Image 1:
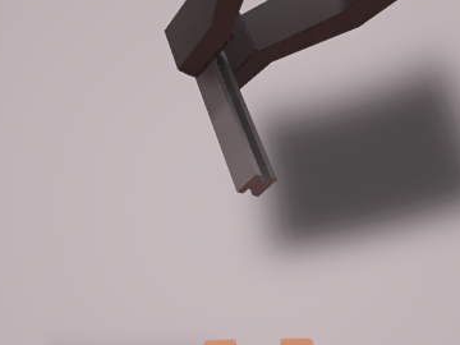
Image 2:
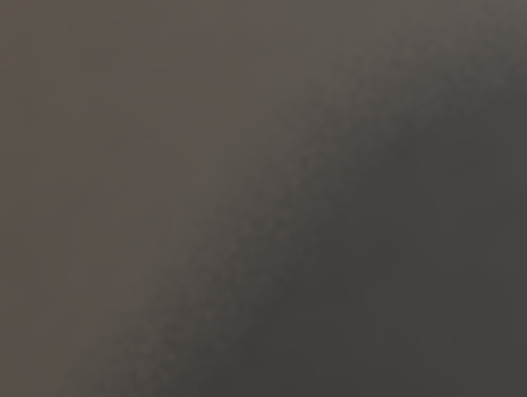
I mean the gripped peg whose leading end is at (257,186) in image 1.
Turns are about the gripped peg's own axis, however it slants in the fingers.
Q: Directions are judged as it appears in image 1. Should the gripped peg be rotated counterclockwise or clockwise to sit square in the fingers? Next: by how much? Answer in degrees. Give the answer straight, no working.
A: Clockwise, 4°
